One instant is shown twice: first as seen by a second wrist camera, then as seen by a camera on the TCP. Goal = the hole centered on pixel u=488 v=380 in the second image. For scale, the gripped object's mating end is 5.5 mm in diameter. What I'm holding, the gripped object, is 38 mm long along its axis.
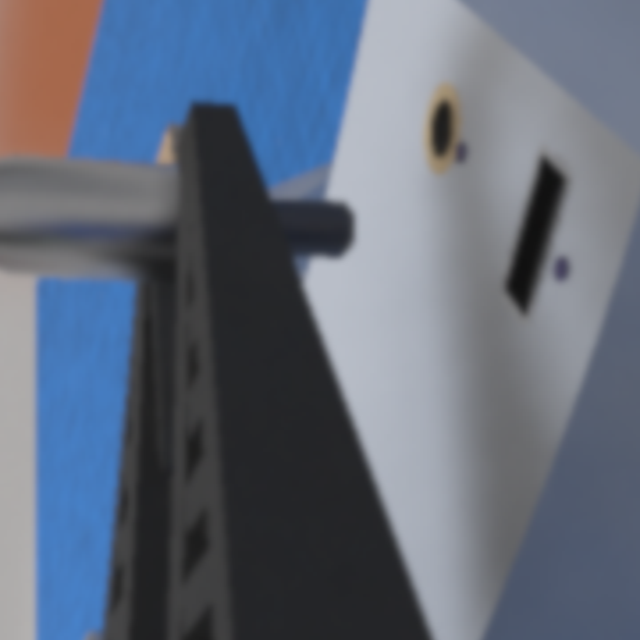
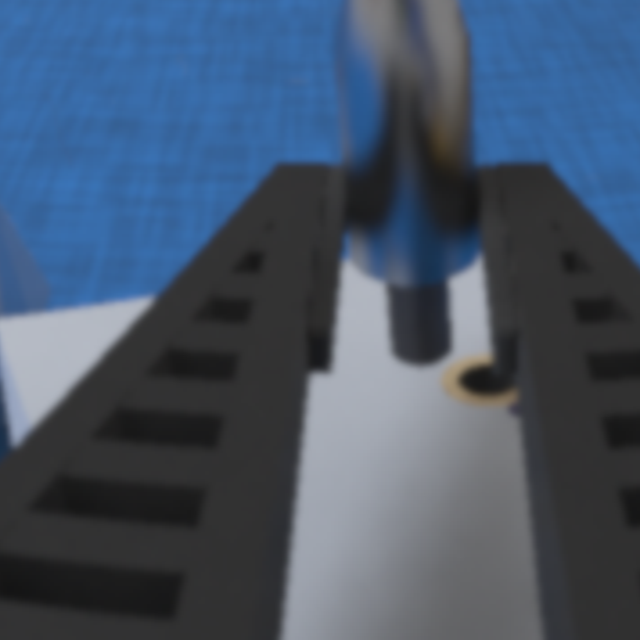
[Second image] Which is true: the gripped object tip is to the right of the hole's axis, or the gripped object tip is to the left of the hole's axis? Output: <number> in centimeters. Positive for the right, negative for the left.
-0.60
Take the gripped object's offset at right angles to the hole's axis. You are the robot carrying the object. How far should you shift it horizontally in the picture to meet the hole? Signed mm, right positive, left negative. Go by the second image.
+6.0 mm
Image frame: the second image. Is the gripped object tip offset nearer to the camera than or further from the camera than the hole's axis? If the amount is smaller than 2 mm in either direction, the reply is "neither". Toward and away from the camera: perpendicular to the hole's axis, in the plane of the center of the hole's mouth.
Nearer
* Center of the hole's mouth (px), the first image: (442, 128)
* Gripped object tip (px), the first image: (350, 229)
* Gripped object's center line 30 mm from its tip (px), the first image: (24, 215)
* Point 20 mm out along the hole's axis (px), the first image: (240, 113)
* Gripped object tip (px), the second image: (422, 355)
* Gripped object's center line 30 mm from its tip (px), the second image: (402, 49)
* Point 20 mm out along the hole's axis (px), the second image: (492, 204)
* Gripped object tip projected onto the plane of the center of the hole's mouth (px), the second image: (422, 429)
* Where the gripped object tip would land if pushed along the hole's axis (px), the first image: (435, 233)
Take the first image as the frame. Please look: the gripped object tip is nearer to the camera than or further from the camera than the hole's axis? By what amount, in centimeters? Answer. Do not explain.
Nearer, 0.03 cm
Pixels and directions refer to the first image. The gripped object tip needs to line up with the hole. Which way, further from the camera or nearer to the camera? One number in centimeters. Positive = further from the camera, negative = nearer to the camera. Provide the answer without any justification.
+0.03
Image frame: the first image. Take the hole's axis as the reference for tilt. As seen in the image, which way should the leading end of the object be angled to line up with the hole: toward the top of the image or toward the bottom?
bottom
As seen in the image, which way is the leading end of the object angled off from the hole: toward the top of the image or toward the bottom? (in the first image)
top
